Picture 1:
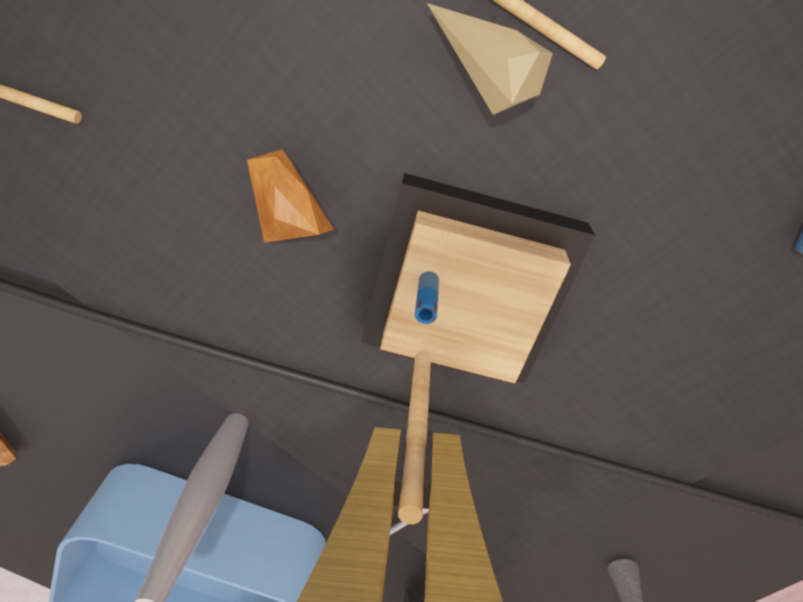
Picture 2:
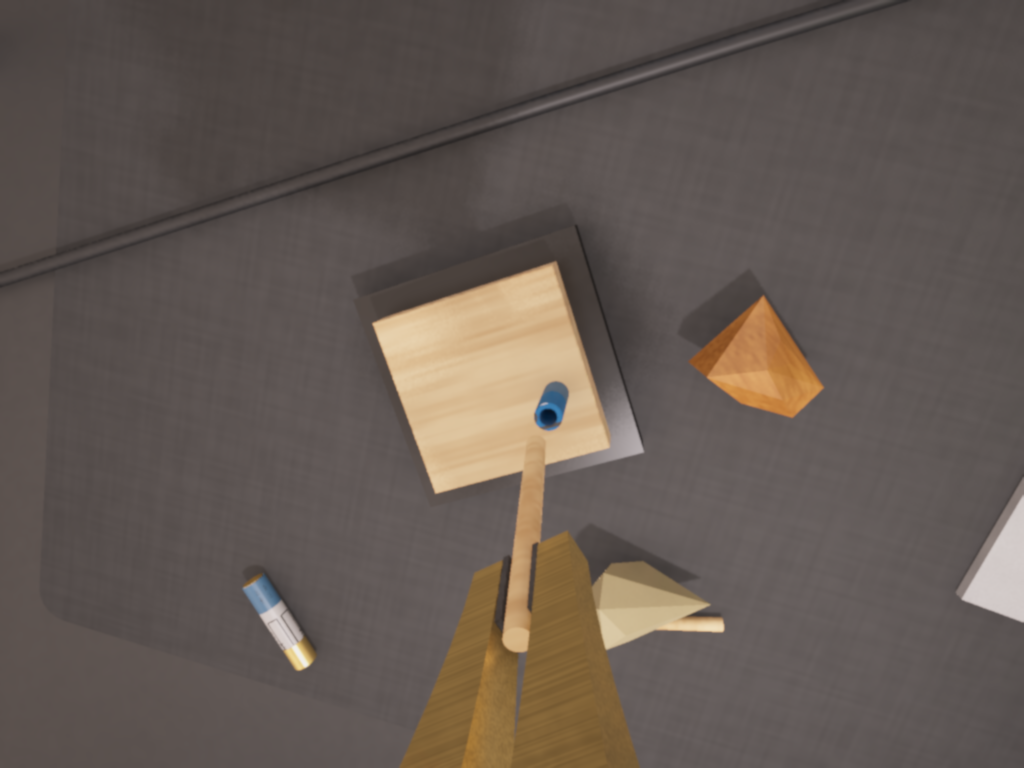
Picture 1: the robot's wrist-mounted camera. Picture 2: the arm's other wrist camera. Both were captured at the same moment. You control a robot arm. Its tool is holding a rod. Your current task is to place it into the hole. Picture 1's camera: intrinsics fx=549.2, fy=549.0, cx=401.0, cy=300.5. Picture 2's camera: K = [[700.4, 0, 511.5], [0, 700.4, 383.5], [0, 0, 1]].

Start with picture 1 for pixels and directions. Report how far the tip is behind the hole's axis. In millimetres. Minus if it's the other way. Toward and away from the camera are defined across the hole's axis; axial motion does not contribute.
0.6
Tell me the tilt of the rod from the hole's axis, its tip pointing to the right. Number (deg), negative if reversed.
0
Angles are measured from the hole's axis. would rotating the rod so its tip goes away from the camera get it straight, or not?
no
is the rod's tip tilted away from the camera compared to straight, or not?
yes
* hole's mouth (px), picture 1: (425, 315)
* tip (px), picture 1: (422, 357)
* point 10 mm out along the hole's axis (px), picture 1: (424, 329)
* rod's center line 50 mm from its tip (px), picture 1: (415, 448)
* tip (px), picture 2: (536, 444)
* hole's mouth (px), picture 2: (548, 417)
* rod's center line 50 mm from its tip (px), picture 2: (525, 557)
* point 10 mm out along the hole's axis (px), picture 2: (544, 427)
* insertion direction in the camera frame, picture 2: [0.15, -0.24, 0.96]
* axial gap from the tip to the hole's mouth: 26.1 mm
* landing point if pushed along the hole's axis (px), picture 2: (546, 416)
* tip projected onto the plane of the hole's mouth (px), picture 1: (426, 316)
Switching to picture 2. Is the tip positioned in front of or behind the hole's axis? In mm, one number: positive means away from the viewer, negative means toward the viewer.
-0.2
